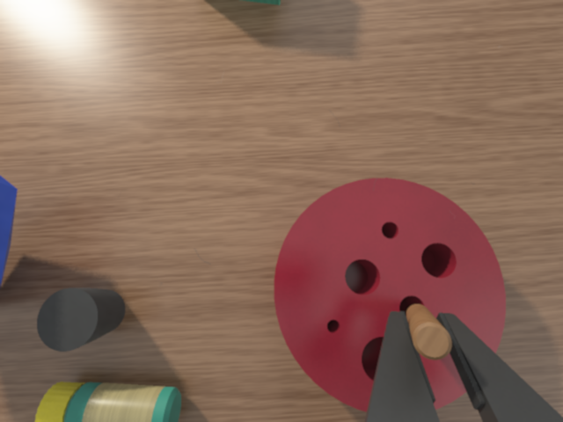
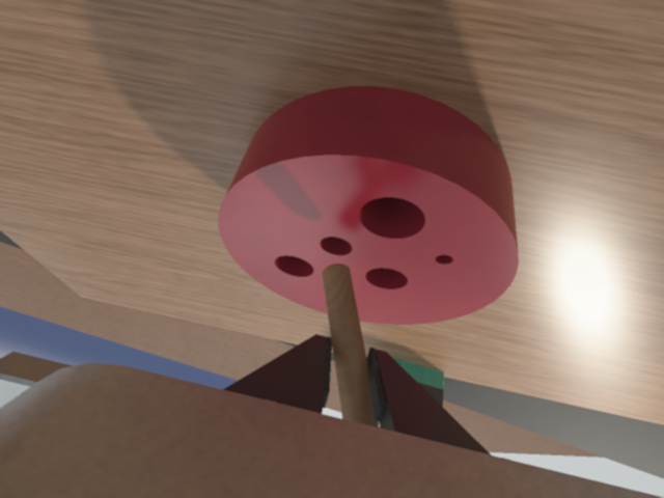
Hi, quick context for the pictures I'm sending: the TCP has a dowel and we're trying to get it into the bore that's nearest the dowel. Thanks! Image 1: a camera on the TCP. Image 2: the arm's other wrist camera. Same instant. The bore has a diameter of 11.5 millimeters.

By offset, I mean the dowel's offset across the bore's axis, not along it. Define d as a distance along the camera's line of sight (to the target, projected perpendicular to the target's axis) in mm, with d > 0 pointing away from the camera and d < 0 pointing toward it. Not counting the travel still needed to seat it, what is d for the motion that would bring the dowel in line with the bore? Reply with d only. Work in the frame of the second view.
2
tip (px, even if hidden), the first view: (418, 315)
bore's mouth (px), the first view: (412, 308)
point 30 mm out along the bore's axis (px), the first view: (447, 318)
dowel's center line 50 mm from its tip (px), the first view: (431, 339)
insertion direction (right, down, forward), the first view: [0.00, 0.19, 0.98]
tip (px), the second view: (335, 269)
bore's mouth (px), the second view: (335, 246)
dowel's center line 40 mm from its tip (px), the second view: (356, 398)
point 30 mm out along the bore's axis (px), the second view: (316, 328)
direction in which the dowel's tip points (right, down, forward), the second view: [-0.14, -0.85, 0.50]
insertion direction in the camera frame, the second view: [0.20, -0.82, 0.53]
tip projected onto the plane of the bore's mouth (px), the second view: (341, 245)
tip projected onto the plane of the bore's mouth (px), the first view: (409, 312)
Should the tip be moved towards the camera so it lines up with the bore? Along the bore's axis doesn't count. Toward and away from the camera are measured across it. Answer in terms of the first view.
no
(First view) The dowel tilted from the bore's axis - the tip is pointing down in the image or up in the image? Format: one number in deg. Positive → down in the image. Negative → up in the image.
-5.4
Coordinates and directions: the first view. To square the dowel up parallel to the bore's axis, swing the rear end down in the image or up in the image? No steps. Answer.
up
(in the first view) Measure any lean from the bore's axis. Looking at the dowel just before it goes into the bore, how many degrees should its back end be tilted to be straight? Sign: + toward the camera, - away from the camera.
-18.7°
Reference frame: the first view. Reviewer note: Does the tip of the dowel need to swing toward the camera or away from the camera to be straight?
The tip needs to swing 18.7° toward the camera.
